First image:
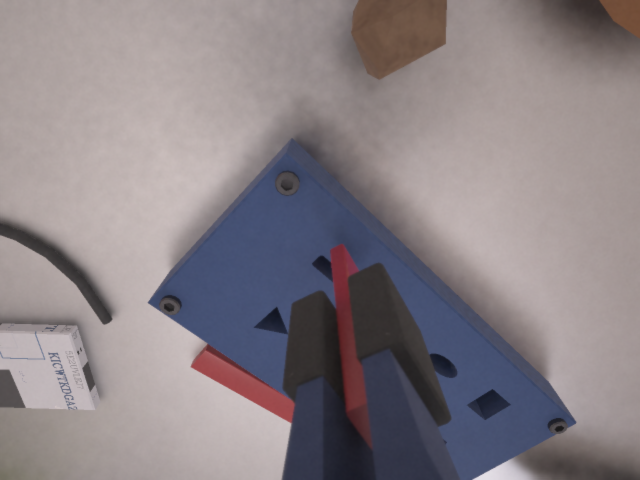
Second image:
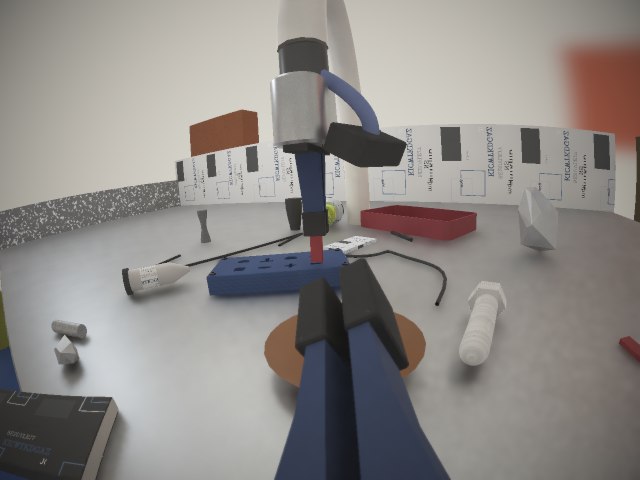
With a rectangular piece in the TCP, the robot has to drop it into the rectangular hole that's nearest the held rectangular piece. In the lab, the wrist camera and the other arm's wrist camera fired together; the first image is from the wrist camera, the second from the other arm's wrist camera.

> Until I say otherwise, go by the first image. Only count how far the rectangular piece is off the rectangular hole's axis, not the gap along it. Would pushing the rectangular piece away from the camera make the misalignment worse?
No
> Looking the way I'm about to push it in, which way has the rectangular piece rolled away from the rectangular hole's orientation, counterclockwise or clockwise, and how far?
Clockwise, 16.7°.
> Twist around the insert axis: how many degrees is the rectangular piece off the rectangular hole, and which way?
16.7°, clockwise
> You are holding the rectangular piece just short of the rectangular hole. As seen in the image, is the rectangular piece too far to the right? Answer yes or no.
Yes
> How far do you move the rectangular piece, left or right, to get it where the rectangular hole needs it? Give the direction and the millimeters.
4.4 mm left
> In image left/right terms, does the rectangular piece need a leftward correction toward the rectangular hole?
Yes
